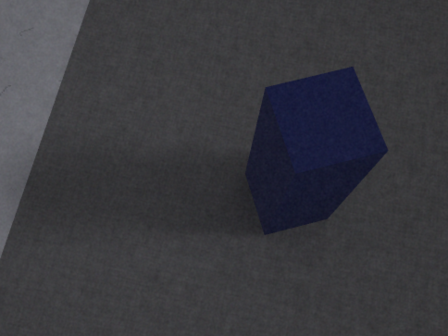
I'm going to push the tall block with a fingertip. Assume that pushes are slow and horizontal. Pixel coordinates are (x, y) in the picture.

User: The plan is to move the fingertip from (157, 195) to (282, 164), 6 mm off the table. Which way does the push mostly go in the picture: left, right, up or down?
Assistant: right

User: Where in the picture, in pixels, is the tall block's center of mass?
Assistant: (301, 164)

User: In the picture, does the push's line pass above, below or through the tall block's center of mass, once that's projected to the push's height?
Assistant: Above it

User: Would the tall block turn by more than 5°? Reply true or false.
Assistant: true
